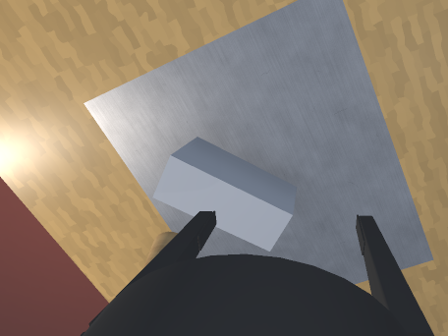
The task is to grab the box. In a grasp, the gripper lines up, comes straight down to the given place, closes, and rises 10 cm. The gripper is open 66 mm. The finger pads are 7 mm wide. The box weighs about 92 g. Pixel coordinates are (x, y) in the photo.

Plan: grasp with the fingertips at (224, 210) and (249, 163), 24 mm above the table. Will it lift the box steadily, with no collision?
Yes
